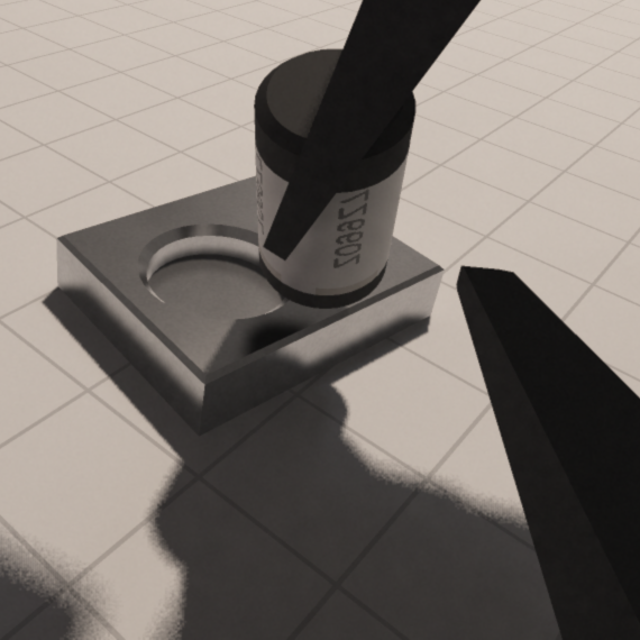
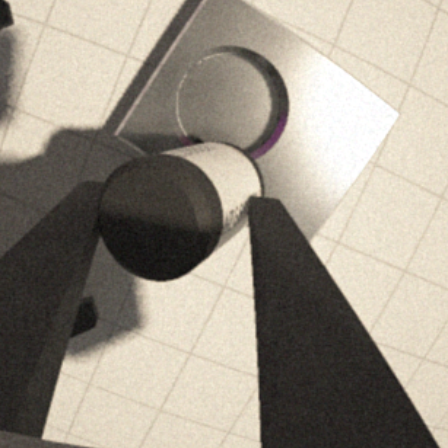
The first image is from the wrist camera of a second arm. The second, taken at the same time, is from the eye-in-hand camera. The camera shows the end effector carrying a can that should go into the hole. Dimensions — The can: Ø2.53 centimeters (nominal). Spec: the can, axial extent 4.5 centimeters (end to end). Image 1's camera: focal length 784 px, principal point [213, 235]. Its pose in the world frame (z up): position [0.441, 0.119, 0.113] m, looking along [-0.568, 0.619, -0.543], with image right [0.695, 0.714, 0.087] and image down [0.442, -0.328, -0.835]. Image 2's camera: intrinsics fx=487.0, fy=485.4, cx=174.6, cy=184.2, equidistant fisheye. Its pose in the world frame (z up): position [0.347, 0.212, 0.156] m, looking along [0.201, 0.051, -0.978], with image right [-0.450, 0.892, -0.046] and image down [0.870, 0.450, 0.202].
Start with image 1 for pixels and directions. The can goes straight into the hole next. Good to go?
No. Swing the can's back end 6° right and 21° away from the camera, pivoting on its leading end. Shift the can 21.1 mm left and 6.5 mm away from the camera. Then guide it straight in.
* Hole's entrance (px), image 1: [218, 267]
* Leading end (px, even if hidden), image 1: [322, 260]
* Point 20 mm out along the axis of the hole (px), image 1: [227, 187]
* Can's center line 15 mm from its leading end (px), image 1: [325, 214]
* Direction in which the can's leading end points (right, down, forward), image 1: [0.07, 0.60, 0.80]
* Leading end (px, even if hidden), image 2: [221, 186]
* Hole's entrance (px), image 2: [229, 105]
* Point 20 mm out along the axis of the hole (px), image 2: [234, 109]
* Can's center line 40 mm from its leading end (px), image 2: [157, 217]
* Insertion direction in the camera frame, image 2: [0.05, -0.20, 0.98]
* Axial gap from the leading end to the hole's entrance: 10.3 mm
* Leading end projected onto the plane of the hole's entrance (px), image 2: [220, 179]
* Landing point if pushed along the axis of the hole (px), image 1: [314, 300]
